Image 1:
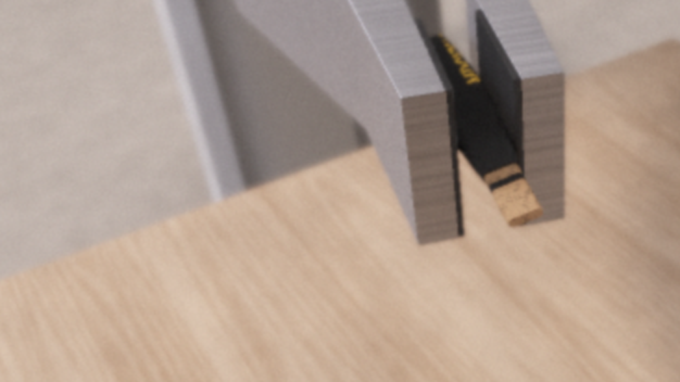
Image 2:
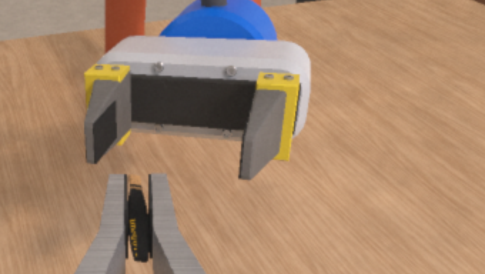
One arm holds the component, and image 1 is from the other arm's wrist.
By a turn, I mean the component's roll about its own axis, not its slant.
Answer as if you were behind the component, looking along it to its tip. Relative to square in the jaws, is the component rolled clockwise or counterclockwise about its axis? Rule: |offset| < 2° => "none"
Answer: clockwise
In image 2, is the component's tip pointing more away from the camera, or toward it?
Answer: away
